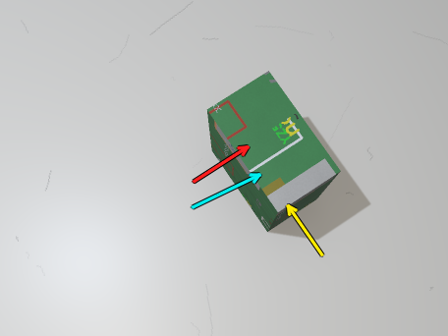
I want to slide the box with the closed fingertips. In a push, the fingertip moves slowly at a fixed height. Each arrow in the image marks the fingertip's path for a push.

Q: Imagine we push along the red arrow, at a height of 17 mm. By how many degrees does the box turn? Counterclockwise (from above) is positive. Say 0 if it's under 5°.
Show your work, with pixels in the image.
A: The push goes from (194, 181) to (247, 147).
In the image, it goes mostly right.
The center of mass is at (268, 159). Projected to the push's height, it's at (266, 166).
The push's line passes above the center of mass.
Pushing right, above the center of mass, turns it clockwise.
Answer: -22
